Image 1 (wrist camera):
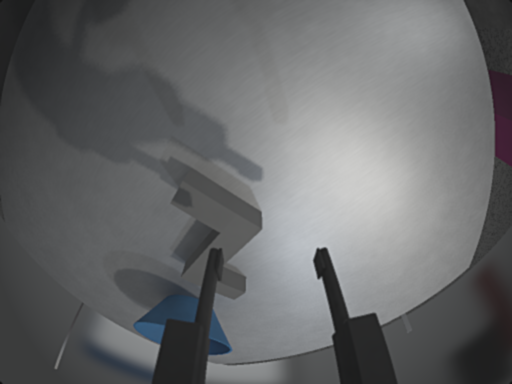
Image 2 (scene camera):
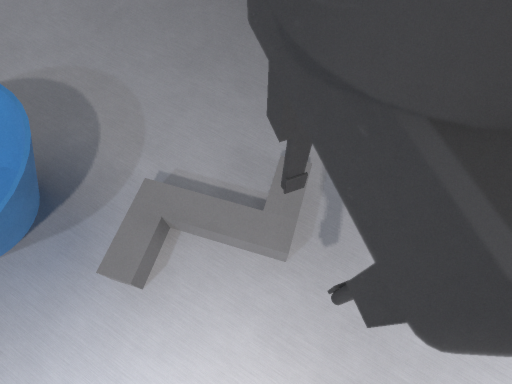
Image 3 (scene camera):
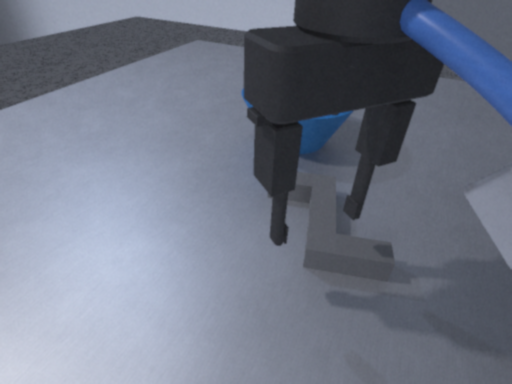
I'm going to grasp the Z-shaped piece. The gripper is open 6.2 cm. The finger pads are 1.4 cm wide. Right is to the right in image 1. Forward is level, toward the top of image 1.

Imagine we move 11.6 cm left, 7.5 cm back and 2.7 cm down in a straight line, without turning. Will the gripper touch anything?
No.
